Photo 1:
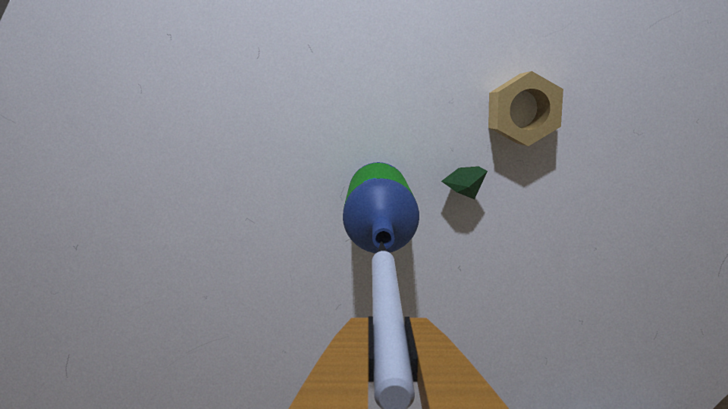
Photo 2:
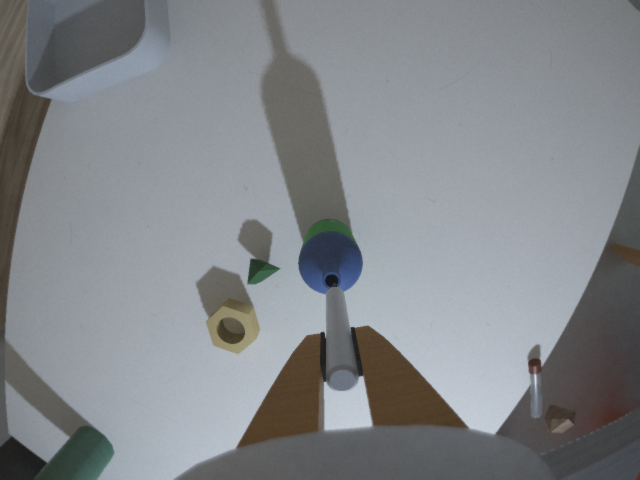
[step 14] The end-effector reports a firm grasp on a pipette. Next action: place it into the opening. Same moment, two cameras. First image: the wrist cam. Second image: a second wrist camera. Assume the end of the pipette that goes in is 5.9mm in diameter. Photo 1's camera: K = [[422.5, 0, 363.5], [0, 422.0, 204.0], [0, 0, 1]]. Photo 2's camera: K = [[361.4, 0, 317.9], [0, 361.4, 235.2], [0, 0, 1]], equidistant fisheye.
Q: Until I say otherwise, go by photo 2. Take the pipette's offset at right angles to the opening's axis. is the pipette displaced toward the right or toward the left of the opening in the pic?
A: toward the right

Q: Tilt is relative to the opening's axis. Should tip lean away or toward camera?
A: toward
